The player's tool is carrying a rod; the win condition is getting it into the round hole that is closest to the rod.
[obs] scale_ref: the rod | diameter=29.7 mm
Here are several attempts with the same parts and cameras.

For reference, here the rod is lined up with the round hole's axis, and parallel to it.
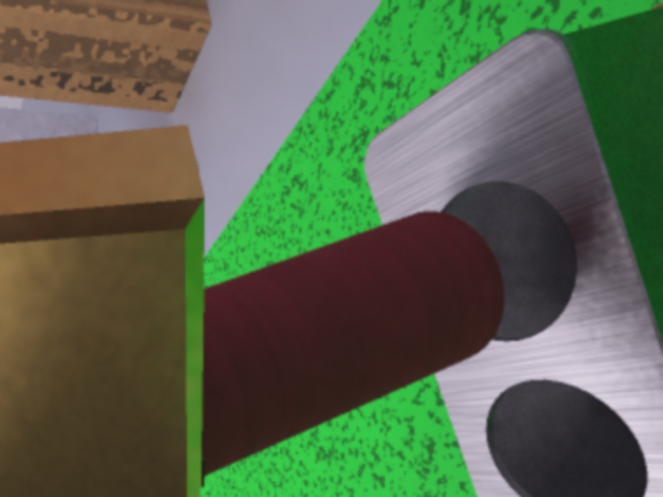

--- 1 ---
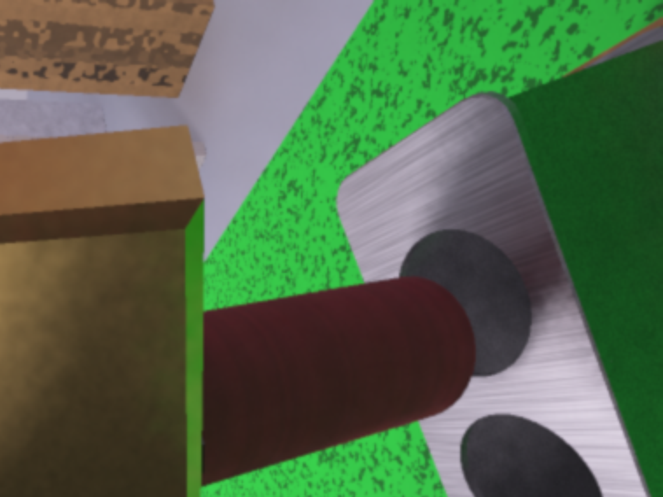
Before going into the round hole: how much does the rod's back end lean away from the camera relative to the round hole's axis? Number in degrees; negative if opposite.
-11.4
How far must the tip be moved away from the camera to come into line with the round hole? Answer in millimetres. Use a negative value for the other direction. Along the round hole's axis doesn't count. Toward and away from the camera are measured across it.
-3.4
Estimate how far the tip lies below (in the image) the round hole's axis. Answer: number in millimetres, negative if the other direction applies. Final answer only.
3.7
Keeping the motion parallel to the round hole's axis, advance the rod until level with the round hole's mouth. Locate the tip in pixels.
(454, 326)

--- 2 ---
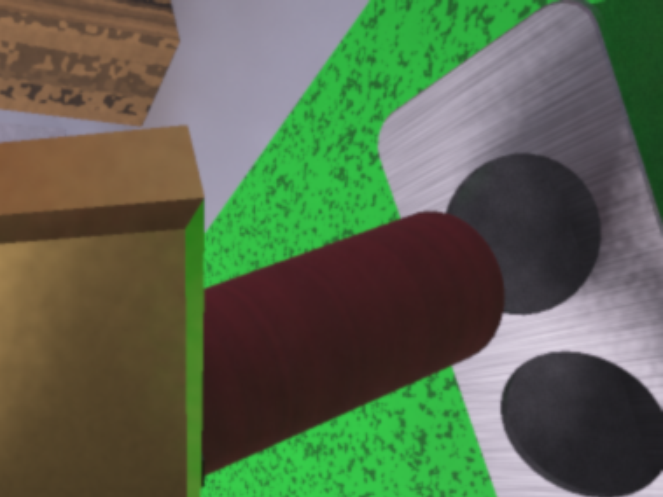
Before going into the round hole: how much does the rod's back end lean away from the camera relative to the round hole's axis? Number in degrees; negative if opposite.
3.2
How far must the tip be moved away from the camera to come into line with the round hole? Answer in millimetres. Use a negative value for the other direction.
-1.7
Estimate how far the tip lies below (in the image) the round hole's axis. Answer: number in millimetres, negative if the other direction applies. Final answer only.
3.5
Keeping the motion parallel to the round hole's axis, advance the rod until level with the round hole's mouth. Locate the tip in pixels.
(511, 257)

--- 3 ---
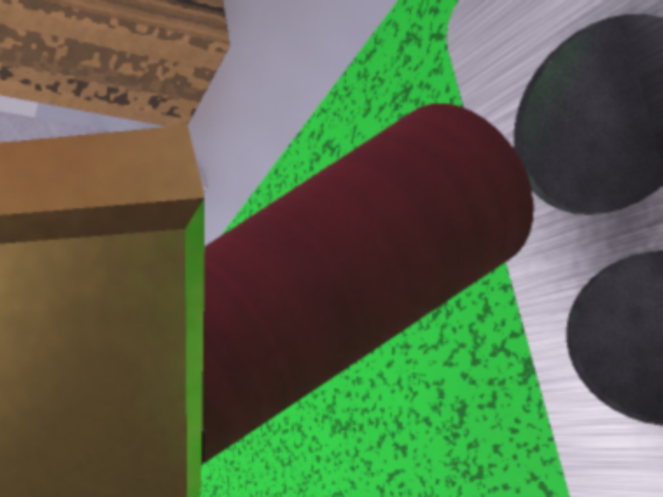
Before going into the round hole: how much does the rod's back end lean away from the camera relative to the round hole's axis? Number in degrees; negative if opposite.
9.1
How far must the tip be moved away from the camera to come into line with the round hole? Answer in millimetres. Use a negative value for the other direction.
-2.3
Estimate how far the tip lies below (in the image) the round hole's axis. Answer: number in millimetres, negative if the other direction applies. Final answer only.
5.8
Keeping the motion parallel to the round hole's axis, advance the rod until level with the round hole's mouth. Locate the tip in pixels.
(586, 158)

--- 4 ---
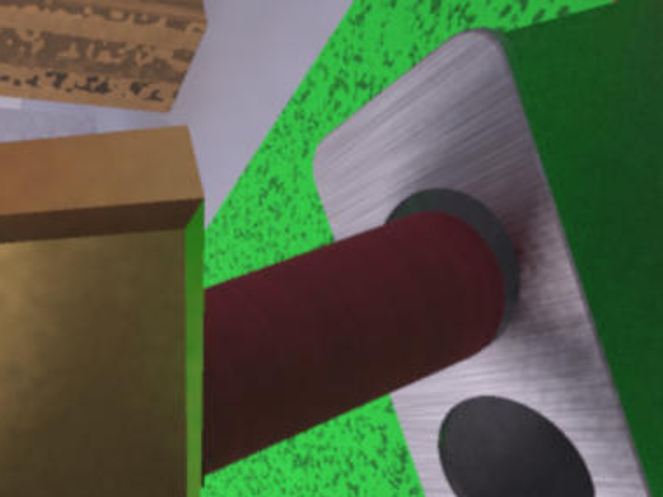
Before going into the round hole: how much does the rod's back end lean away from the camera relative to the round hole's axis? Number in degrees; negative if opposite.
0.0
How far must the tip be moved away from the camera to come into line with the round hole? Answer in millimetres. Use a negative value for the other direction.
-2.1
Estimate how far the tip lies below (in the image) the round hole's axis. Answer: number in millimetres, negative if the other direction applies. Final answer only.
2.0
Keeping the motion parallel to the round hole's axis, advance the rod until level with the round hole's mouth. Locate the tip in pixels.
(434, 288)

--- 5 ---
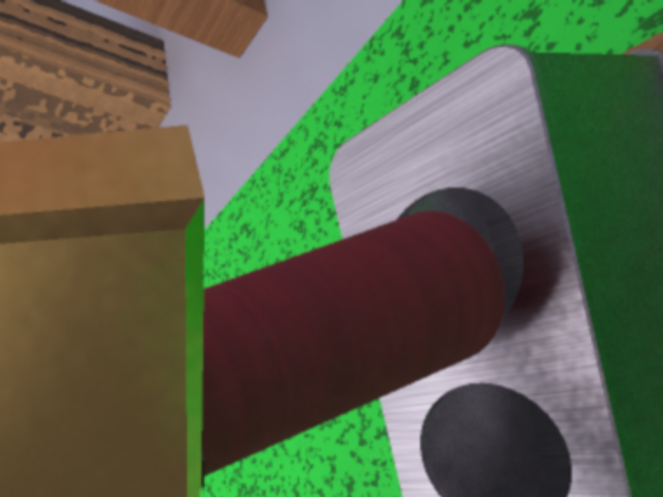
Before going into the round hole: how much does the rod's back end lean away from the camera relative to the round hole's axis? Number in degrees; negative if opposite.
7.3
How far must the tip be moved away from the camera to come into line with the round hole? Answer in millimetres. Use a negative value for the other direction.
5.9
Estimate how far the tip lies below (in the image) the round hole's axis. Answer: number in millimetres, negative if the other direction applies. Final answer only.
3.5
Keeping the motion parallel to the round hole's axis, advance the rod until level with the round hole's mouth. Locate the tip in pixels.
(472, 281)

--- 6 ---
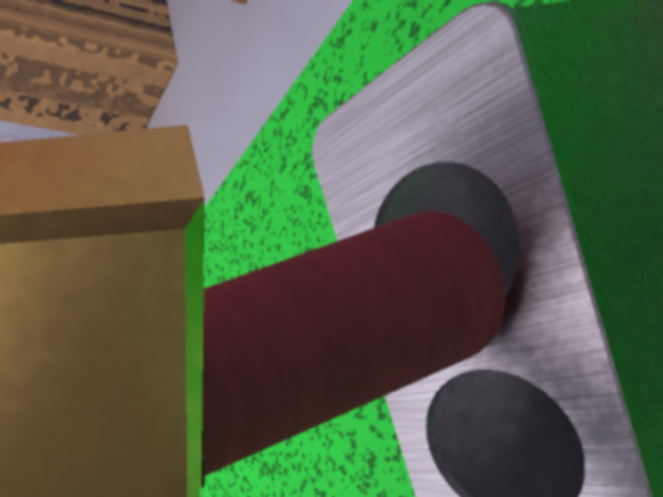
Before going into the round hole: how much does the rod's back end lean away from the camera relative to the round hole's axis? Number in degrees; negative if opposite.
4.6
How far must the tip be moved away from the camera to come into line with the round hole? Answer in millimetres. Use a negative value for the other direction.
0.0
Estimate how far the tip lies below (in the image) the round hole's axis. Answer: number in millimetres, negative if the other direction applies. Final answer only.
7.0
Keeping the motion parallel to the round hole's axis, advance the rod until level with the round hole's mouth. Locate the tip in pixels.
(446, 284)

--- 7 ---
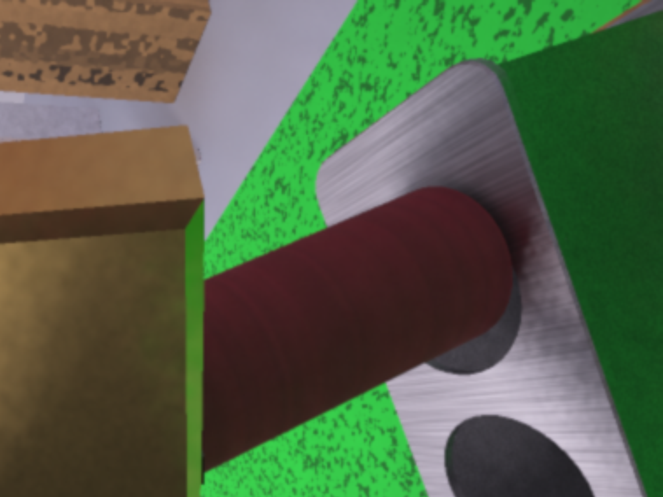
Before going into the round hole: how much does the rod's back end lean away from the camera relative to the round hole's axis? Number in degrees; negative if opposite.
1.6
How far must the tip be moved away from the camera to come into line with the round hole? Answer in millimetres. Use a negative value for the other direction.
2.9
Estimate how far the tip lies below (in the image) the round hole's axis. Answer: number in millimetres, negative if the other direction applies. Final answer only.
-5.5
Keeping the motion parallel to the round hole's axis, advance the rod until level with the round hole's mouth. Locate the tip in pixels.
(442, 265)
